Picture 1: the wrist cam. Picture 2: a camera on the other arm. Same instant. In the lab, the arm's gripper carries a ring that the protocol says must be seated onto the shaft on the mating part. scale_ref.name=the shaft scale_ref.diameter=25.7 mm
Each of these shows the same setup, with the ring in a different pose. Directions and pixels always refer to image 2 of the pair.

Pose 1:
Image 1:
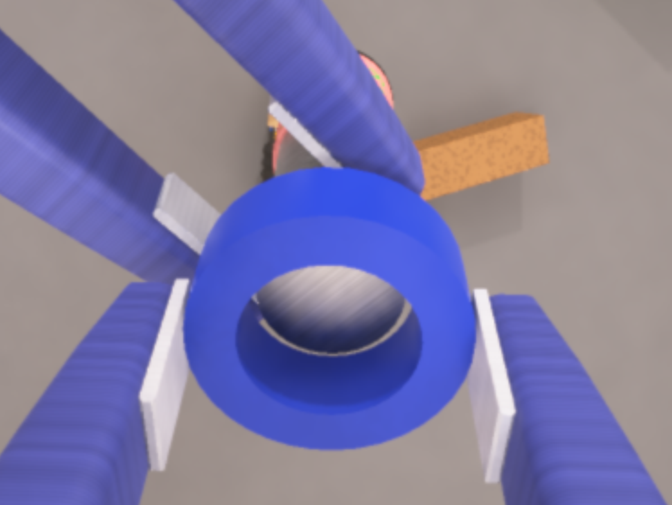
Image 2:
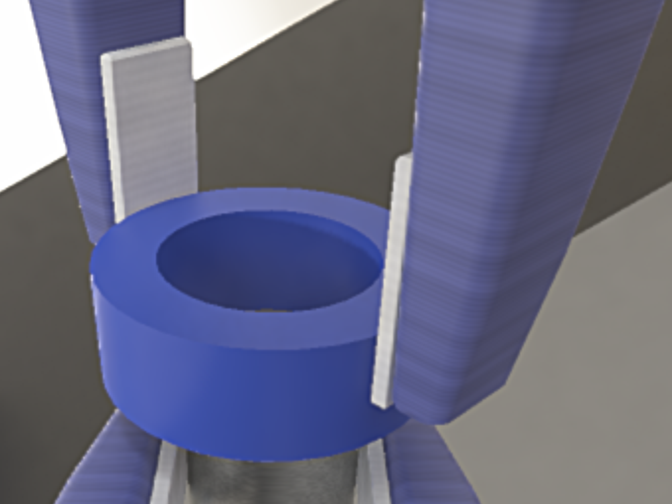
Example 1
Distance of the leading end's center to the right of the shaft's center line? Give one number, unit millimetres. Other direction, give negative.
-1
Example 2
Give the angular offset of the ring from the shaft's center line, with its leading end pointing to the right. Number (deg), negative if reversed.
0
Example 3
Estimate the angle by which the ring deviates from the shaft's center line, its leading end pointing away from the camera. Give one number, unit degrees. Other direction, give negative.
0
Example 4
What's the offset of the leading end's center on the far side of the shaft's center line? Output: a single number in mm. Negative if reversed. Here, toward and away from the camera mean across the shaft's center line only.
-1
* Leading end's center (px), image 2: (268,361)
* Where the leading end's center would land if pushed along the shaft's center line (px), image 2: (268,362)

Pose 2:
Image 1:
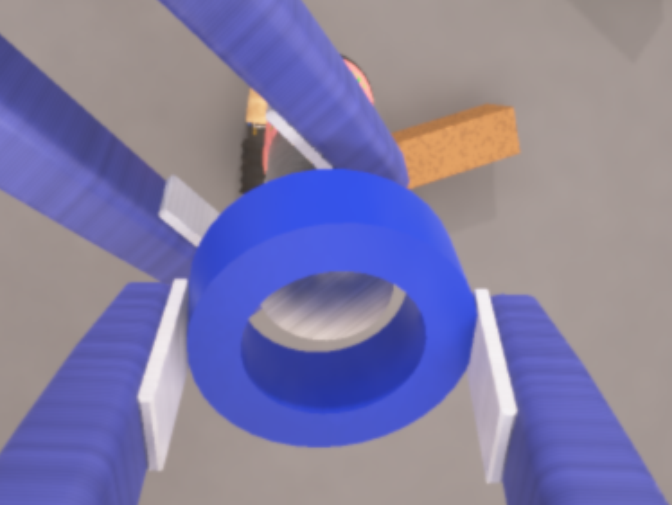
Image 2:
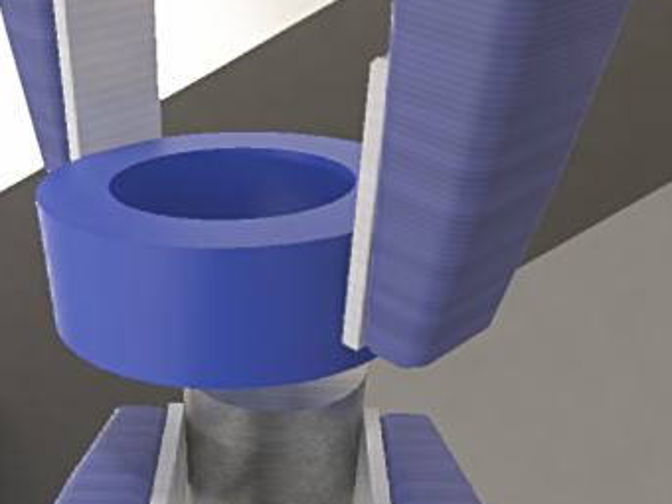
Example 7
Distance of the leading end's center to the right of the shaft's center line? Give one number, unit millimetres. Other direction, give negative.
-5
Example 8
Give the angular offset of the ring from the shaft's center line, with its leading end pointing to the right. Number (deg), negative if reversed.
2
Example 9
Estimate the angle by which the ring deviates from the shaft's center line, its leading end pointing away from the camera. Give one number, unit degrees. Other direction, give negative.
-5
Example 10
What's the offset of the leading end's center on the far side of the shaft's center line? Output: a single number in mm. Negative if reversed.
-6
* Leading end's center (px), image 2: (238,304)
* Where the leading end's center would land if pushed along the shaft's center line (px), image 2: (238,380)

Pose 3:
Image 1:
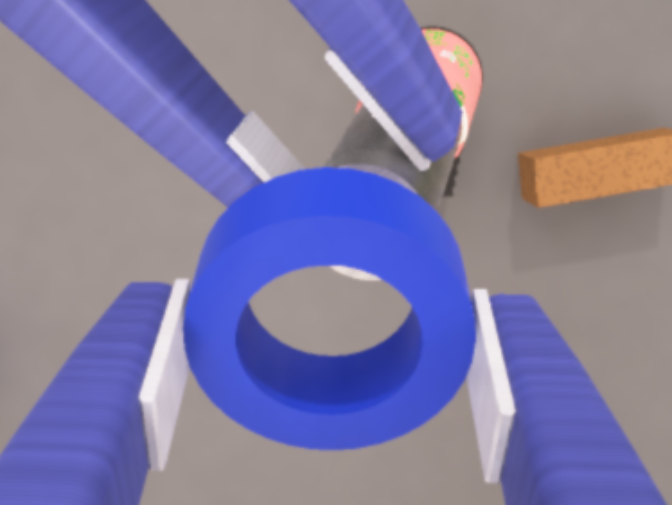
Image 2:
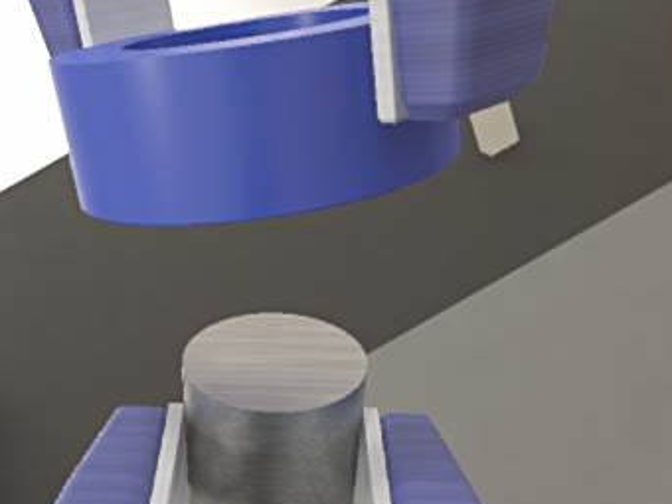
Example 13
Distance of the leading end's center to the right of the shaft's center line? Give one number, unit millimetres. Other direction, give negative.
-1
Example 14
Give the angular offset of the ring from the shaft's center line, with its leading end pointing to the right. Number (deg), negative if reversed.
9
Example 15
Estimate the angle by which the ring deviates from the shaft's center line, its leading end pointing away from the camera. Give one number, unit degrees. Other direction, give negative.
-9
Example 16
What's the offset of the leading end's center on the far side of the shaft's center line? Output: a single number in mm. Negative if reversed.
-1
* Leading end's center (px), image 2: (268,172)
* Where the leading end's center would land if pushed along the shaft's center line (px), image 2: (265,364)

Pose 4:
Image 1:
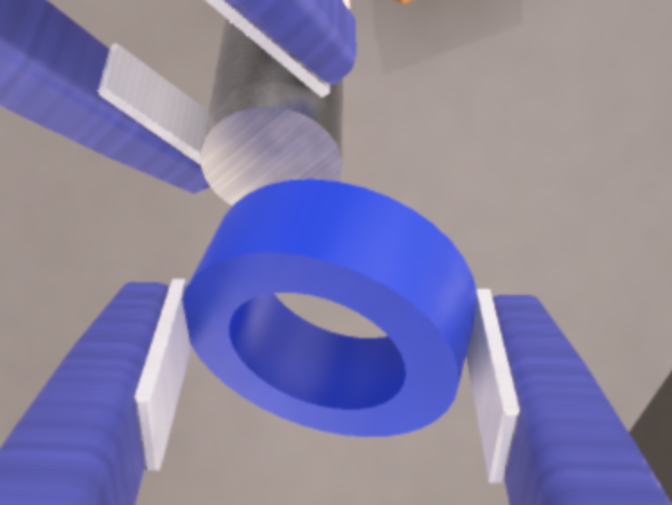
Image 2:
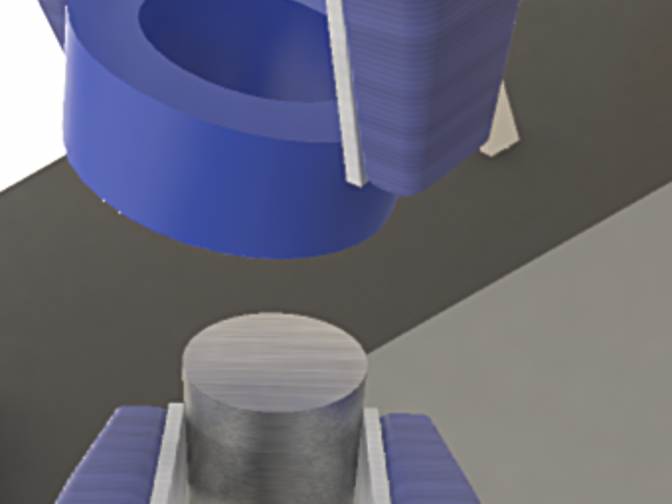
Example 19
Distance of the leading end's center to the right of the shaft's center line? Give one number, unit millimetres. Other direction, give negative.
-6
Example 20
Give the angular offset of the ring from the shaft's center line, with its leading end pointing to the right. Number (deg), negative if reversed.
-11
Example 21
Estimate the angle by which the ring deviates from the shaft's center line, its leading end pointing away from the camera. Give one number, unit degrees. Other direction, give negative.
11
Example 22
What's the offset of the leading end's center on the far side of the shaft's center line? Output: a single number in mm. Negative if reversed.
13
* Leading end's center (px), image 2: (233,153)
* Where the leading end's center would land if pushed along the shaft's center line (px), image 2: (234,312)
